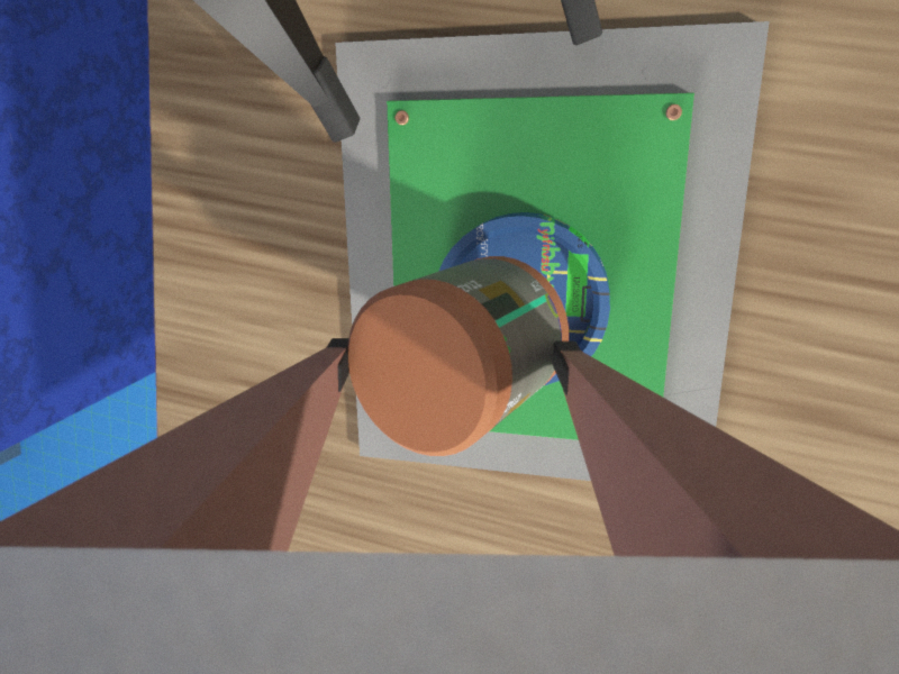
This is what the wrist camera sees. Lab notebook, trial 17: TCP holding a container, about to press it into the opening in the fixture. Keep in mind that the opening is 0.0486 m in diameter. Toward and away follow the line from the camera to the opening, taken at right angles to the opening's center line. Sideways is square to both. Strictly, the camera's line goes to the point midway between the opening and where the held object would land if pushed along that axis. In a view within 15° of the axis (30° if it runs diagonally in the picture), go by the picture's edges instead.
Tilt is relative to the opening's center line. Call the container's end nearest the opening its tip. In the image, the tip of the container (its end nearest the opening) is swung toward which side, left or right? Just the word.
right

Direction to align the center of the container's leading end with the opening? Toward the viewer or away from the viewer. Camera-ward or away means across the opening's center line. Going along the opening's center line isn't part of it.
Toward

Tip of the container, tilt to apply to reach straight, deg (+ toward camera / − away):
-8°
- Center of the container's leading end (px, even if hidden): (503, 325)
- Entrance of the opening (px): (518, 305)
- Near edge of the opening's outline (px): (552, 240)
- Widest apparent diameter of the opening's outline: 146 px
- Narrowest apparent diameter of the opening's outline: 139 px
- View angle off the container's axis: 30 deg
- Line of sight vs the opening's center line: 16 deg
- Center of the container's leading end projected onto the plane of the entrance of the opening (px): (508, 316)
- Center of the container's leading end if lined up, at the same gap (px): (514, 314)
